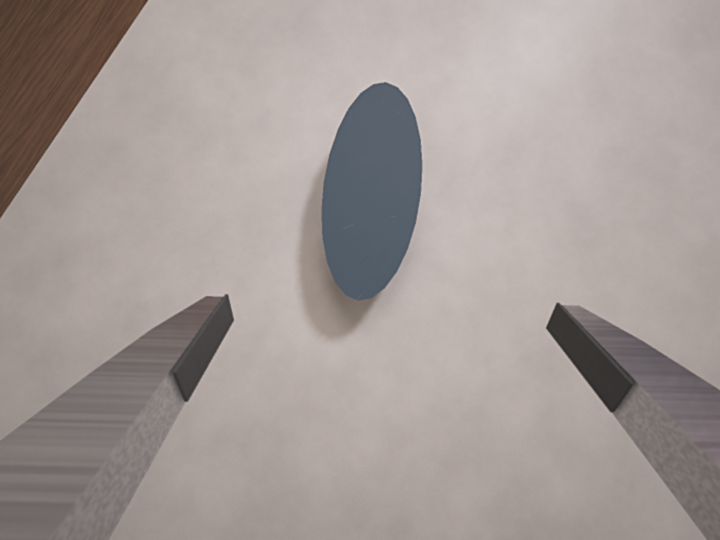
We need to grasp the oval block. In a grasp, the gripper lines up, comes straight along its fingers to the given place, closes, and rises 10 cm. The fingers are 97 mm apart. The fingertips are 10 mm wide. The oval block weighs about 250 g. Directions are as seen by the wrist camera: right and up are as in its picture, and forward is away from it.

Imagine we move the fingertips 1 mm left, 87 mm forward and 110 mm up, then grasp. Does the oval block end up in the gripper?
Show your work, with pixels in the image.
Open fingertips: (291, 101) and (456, 106)
Their height above the table: 80 mm
Way in: clear.
Between the pads: nothing. They close 59 mm short of it.
Answer: No.

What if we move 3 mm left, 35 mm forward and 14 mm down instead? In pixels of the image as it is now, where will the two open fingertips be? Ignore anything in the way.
(261, 330) and (492, 336)

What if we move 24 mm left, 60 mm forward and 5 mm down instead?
(234, 301) and (428, 306)

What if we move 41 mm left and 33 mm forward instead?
(166, 297) and (402, 303)

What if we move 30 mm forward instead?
(263, 298) and (504, 304)

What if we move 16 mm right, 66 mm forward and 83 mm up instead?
(316, 131) and (502, 136)

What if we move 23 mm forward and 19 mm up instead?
(257, 248) and (512, 255)
